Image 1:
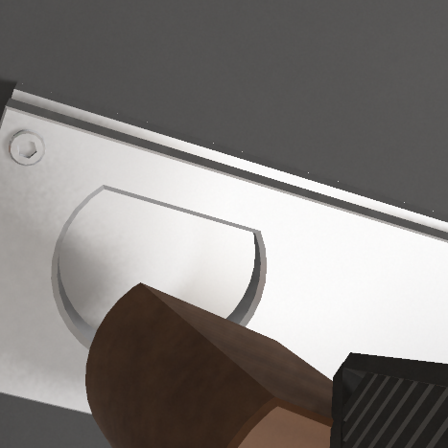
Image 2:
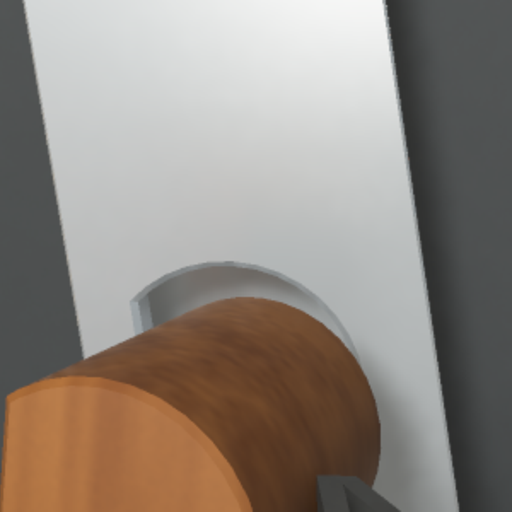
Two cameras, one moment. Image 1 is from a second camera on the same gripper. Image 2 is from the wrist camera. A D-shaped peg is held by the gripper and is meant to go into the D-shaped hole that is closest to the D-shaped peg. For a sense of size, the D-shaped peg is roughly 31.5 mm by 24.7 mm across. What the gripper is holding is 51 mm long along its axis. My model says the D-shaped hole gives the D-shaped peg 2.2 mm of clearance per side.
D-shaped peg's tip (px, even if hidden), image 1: (184, 363)
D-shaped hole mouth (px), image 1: (161, 271)
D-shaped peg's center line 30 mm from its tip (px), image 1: (259, 437)
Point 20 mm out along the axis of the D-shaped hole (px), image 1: (168, 315)
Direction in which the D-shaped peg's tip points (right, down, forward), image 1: [-0.42, -0.08, 0.90]
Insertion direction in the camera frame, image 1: [-0.18, -0.18, 0.97]
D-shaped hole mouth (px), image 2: (229, 392)
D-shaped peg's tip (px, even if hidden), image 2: (254, 426)
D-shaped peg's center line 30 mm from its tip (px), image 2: (171, 495)
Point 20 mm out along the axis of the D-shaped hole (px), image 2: (212, 456)
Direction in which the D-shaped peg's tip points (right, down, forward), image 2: [0.34, 0.07, 0.94]
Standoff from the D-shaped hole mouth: 22 mm
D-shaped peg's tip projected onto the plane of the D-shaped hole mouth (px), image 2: (268, 357)
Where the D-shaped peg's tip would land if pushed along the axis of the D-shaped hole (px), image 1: (173, 309)
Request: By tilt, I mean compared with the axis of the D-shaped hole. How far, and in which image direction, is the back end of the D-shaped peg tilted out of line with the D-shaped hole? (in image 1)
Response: 15° to the right
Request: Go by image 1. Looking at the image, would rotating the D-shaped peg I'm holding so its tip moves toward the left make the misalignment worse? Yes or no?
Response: Yes
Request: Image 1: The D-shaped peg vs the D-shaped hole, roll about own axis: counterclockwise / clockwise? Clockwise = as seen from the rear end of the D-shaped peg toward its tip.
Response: Clockwise
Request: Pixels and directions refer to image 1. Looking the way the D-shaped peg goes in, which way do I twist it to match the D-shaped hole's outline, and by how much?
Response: Counterclockwise, 10°
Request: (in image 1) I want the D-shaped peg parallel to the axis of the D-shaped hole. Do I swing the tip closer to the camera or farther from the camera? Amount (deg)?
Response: Closer, 3°
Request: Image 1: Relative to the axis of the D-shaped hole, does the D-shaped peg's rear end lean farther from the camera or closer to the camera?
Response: Closer
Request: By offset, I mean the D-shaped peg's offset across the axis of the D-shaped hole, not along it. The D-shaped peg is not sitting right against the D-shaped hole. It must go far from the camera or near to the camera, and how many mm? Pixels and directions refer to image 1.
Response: Near to the camera, by 7 mm.
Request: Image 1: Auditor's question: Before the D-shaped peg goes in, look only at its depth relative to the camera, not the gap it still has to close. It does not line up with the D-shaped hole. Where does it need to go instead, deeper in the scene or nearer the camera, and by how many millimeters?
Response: Nearer the camera, 7 mm
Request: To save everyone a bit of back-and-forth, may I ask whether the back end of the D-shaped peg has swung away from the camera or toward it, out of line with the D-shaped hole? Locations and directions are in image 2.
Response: Toward
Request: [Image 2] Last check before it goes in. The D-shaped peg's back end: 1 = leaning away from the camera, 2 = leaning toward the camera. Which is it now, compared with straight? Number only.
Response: 2
